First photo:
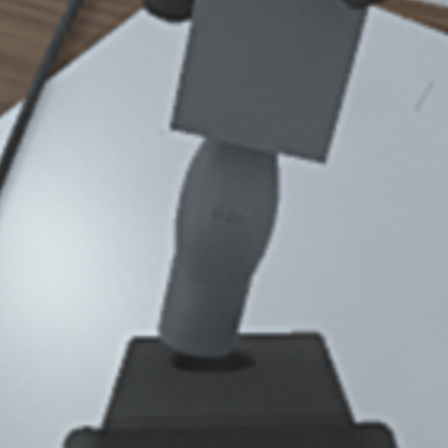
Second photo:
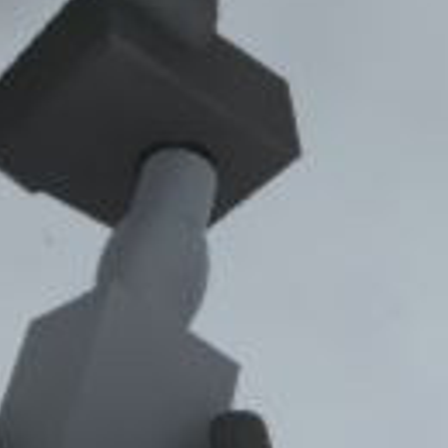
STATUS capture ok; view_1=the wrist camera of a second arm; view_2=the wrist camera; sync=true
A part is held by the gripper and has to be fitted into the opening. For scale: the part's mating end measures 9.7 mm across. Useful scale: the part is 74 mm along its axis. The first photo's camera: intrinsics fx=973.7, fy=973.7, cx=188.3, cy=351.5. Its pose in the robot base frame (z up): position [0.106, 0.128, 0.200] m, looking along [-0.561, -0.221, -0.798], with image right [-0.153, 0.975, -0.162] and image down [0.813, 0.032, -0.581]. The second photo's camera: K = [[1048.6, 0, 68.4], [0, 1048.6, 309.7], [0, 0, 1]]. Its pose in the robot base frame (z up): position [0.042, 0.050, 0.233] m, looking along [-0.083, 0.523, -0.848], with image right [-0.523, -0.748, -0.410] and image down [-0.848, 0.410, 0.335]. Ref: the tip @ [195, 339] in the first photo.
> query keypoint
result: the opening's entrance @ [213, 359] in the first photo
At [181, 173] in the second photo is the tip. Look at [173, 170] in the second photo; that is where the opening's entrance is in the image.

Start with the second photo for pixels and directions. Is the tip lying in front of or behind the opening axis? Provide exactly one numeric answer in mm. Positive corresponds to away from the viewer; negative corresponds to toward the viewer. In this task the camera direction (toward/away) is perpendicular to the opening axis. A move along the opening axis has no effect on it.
-2.0
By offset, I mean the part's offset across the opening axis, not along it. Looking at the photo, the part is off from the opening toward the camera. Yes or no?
Yes
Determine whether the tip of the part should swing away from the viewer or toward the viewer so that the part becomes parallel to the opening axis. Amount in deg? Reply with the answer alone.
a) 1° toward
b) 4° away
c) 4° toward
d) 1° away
b
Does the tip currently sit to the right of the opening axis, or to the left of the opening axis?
Right
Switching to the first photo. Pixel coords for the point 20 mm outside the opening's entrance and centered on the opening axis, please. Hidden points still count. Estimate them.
[209, 194]
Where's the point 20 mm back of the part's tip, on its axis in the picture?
[233, 180]
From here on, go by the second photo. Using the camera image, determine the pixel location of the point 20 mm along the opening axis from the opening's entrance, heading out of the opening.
[183, 286]
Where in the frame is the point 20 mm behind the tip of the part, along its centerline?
[145, 299]
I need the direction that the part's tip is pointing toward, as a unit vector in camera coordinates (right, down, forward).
[0.27, -0.82, 0.51]
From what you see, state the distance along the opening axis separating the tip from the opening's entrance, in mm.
2.8
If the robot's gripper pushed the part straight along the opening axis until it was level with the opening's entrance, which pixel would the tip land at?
[179, 158]
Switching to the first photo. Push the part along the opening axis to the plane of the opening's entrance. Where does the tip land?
[196, 361]
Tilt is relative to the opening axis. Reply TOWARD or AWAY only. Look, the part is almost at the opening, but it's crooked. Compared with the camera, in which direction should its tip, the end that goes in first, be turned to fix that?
TOWARD
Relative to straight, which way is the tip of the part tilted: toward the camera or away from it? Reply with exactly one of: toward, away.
away
